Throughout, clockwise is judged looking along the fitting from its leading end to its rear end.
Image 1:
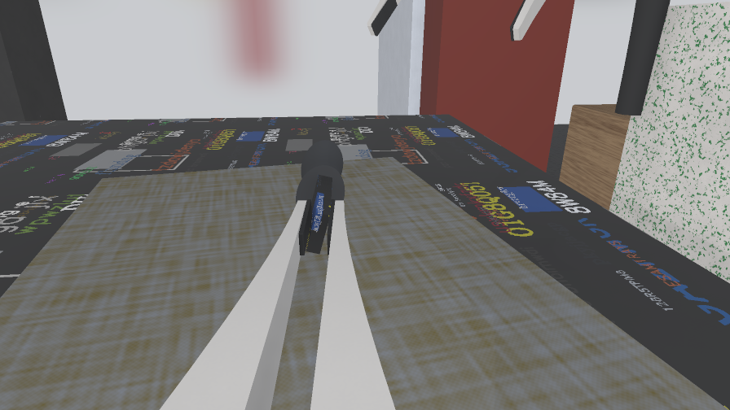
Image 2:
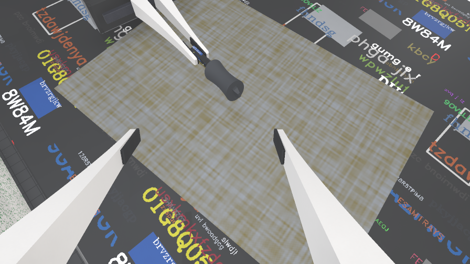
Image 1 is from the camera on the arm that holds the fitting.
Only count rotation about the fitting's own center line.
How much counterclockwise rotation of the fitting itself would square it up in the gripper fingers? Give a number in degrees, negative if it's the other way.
-15
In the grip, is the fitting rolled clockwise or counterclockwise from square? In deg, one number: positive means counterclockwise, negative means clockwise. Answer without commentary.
15
